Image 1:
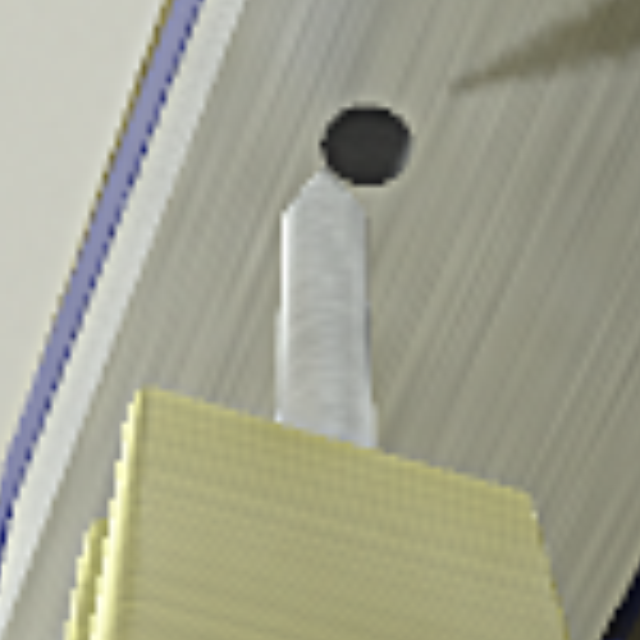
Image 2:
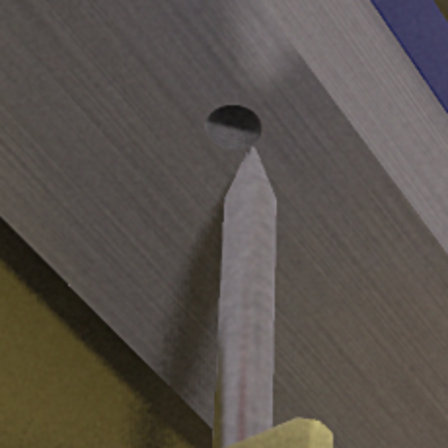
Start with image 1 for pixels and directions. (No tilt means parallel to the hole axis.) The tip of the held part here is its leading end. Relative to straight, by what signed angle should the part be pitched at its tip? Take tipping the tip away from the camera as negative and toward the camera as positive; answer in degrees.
+3°

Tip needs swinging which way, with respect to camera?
Toward the camera.

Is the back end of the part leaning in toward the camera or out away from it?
toward

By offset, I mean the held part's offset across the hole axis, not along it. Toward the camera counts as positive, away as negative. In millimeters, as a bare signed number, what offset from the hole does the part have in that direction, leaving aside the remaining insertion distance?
0.7

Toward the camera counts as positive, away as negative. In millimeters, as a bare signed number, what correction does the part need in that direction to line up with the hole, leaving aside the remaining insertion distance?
-0.7

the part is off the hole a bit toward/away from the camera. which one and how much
toward, 0.7 mm

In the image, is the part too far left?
Yes
